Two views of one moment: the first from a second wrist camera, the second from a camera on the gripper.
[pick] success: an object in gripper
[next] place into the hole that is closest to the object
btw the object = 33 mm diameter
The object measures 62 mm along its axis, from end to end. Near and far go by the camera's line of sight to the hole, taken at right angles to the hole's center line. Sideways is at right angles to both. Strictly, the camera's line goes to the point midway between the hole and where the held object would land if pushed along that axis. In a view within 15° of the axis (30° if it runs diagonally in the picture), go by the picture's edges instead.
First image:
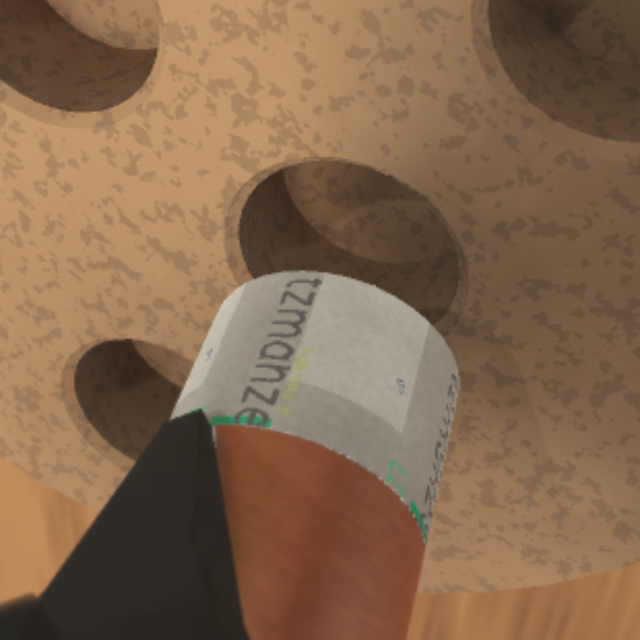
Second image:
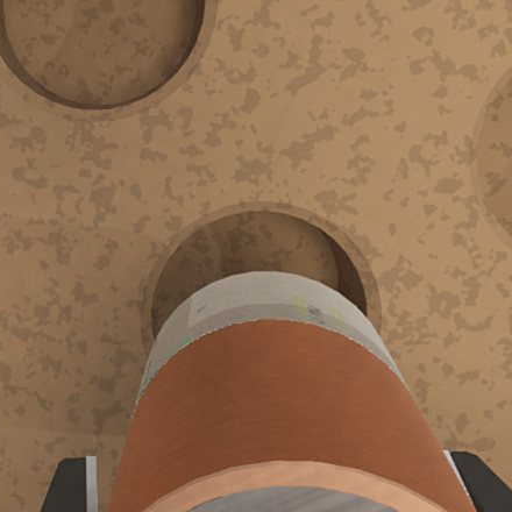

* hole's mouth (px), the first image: [342, 264]
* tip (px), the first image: [333, 360]
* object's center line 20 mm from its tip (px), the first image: [292, 488]
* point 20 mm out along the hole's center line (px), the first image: [299, 356]
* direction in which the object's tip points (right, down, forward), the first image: [0.29, -0.62, 0.73]
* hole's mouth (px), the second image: [260, 319]
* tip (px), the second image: [267, 390]
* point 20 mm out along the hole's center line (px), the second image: [280, 360]
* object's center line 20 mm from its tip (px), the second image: [274, 450]
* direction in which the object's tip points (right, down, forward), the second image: [0.16, -0.12, 0.98]
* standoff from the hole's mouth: 19.6 mm
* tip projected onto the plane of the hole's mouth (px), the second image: [249, 346]
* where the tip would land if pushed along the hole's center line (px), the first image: [372, 268]
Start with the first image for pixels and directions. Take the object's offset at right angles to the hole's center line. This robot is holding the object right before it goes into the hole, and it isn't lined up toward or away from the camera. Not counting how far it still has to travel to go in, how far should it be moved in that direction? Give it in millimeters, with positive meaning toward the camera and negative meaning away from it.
-1.7 mm
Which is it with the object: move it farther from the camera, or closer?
Move it farther from the camera, 1.7 mm.
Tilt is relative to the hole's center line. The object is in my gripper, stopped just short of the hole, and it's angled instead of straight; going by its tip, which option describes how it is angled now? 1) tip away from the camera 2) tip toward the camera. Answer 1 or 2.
2
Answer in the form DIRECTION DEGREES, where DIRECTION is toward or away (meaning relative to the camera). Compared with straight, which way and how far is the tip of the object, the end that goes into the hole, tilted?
toward 4.5
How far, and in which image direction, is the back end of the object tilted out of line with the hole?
3.9° to the right
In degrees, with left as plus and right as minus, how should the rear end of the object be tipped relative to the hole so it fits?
+3.9°
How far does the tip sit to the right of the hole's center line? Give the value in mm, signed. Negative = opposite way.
4.3
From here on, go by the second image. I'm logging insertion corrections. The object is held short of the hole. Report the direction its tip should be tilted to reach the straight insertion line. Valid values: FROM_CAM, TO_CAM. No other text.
TO_CAM
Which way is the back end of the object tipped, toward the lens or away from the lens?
Toward the lens
